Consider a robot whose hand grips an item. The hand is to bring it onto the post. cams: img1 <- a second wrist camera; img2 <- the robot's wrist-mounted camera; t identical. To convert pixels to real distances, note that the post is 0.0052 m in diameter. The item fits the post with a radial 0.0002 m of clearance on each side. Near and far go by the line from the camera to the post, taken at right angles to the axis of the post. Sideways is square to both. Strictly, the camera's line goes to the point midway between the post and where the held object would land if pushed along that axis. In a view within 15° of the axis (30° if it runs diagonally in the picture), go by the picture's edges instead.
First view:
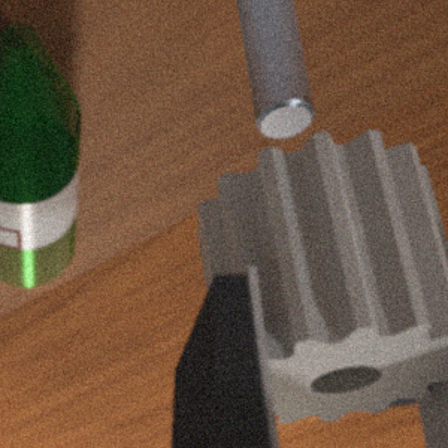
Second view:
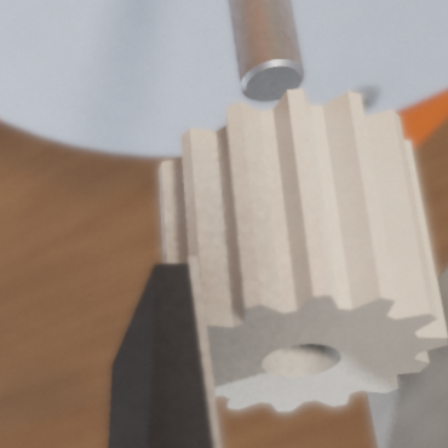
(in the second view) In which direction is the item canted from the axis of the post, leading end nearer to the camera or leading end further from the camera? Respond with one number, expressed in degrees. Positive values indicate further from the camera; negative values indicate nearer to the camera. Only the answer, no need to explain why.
1

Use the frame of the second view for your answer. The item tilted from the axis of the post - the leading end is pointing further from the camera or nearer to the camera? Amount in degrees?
1° further

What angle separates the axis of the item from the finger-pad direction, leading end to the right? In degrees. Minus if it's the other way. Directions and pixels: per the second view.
3
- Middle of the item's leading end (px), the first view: (307, 201)
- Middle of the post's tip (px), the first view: (285, 122)
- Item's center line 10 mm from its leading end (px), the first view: (328, 302)
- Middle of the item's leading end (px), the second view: (278, 171)
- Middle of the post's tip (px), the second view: (272, 84)
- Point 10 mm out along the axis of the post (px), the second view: (288, 182)
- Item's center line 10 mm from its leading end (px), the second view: (291, 278)
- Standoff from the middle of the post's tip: 9 mm
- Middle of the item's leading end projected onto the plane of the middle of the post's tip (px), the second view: (265, 85)
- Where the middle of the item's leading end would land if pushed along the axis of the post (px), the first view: (292, 121)
